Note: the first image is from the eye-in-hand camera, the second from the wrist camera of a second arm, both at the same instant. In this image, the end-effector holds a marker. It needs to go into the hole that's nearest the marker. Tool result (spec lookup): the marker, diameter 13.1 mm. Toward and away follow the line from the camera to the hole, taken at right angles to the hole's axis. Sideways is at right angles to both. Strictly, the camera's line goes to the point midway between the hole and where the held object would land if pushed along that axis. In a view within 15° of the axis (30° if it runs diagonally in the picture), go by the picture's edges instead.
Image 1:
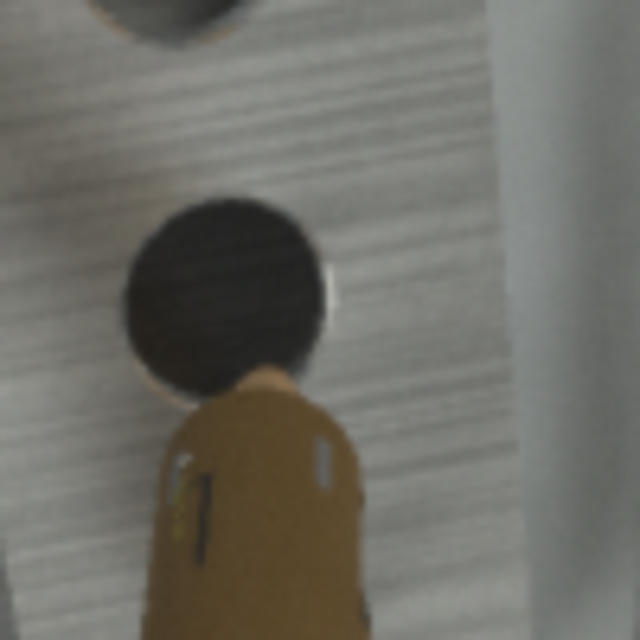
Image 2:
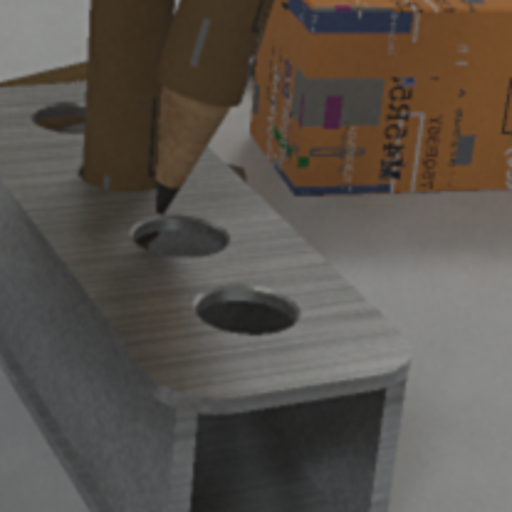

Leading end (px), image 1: (269,367)
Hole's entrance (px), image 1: (227,307)
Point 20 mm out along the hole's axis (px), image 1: (288,420)
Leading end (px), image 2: (160,212)
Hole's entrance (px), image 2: (180,235)
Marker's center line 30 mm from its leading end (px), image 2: (218,27)
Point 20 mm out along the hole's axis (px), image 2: (189,111)
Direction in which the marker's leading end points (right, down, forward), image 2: [-0.33, 0.89, 0.33]
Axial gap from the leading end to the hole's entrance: 2.4 mm
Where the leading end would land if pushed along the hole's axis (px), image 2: (159,227)
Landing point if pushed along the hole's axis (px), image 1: (262,355)
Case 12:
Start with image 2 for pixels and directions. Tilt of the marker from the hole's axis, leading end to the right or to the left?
Left
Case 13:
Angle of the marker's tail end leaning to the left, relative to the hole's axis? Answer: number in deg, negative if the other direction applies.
-13
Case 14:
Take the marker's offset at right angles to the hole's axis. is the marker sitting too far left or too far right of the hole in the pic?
too far left
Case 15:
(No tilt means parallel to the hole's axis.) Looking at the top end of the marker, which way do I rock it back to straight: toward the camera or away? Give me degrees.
Toward the camera, 4°
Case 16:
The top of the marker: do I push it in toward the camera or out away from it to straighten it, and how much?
In toward the camera, 4 degrees
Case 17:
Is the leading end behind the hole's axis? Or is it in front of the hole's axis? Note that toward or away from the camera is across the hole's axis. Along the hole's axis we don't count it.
Behind
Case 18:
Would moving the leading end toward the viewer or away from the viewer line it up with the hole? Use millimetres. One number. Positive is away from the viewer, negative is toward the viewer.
-2.6
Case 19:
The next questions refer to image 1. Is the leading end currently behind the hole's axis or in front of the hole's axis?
Behind
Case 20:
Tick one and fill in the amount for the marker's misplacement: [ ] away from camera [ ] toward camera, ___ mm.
Away from camera, 4.2 mm
